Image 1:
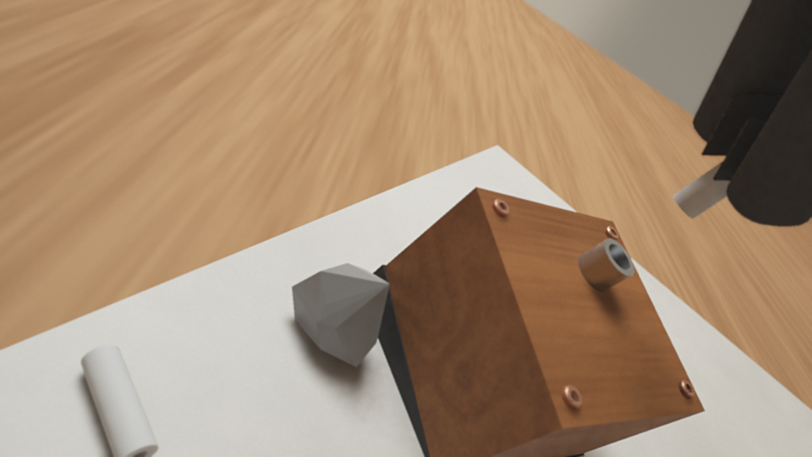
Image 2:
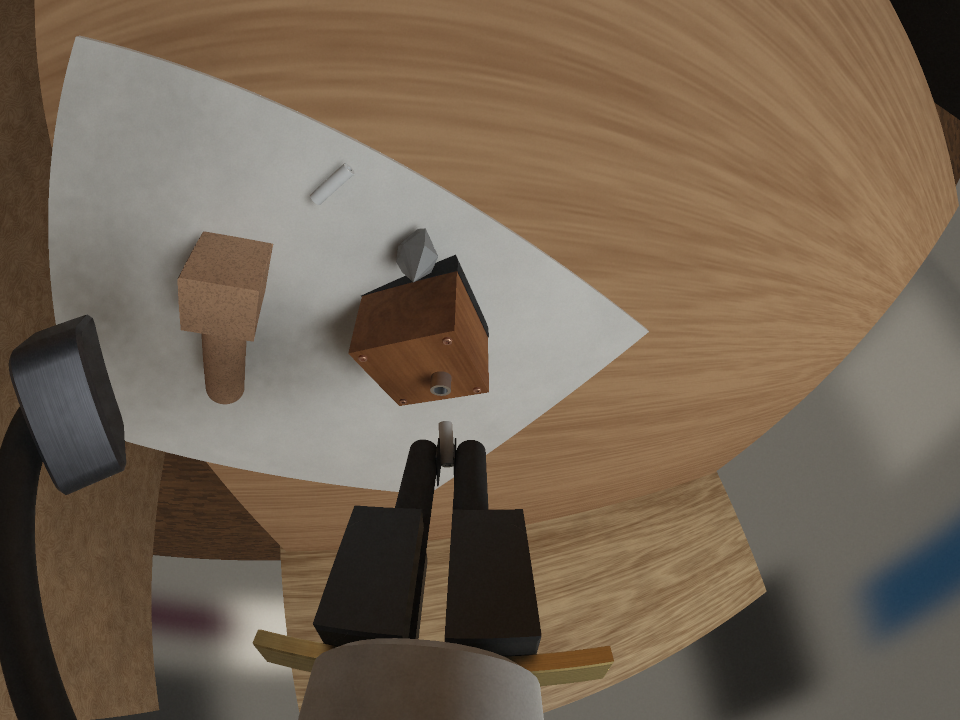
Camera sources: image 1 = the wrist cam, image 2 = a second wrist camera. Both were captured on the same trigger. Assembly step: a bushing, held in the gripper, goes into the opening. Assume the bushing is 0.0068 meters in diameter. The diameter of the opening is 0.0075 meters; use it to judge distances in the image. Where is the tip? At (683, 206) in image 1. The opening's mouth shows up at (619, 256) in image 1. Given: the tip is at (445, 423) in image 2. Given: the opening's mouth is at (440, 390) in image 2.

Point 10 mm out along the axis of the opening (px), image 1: (654, 236)
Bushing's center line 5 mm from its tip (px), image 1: (702, 193)
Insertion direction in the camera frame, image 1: [-0.57, 0.52, 0.63]
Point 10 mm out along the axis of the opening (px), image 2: (439, 407)
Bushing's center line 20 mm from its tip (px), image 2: (447, 462)
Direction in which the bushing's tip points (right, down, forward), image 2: [-0.09, -0.85, 0.53]
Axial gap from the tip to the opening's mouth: 18.7 mm
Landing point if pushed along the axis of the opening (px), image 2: (446, 390)
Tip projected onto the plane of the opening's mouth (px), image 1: (617, 247)
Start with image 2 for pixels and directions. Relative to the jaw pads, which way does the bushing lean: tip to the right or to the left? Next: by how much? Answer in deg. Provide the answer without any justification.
Left, 5°
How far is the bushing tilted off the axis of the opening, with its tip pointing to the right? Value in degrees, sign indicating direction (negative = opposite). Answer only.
-6
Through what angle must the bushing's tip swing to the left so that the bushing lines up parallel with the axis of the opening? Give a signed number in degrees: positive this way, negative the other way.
-6
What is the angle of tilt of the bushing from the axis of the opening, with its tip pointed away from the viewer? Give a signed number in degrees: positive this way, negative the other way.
-2
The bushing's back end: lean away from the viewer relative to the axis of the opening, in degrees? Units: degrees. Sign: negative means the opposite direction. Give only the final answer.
+2
